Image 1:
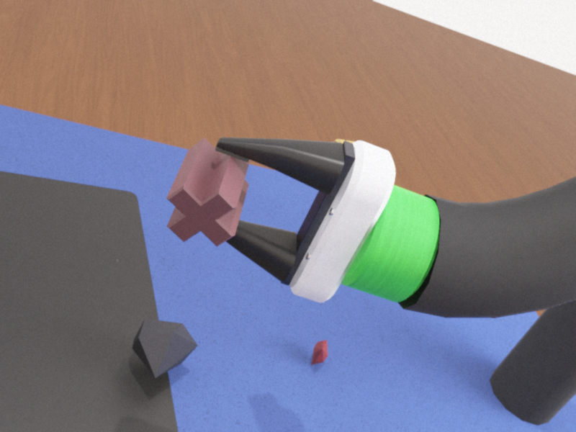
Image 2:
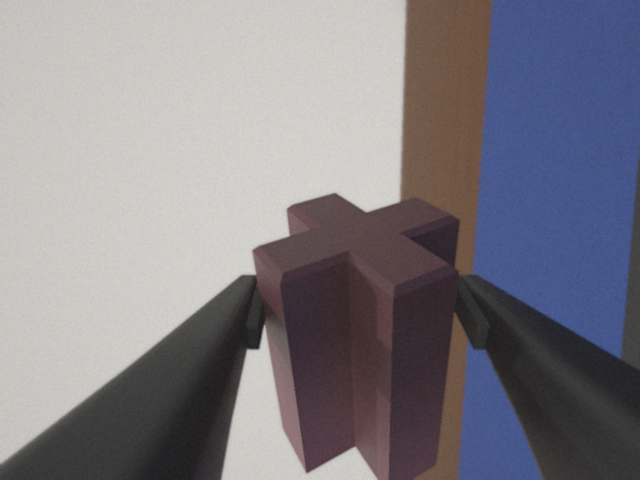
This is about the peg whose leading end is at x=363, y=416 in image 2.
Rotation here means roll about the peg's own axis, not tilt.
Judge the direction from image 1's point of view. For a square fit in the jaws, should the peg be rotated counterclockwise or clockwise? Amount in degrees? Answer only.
28.3° counterclockwise

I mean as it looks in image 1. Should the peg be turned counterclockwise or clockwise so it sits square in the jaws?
counterclockwise

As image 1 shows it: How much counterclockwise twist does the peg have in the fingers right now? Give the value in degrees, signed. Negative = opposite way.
-28.3
